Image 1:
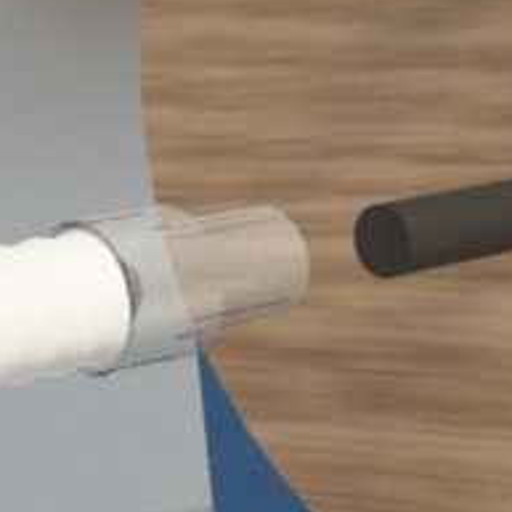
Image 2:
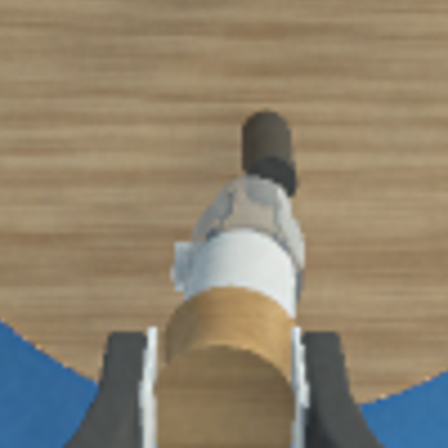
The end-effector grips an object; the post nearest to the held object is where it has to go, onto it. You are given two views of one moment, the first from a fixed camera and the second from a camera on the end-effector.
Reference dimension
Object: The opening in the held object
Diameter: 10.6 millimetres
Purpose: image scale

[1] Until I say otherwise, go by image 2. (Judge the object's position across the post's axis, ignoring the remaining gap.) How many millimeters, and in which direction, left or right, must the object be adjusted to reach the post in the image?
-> 3.7 mm, right
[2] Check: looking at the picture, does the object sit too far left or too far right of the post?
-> Too far left
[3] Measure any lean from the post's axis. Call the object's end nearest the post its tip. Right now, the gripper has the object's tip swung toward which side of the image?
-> Right
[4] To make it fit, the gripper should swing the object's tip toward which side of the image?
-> Left
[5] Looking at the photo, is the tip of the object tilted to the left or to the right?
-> To the right.
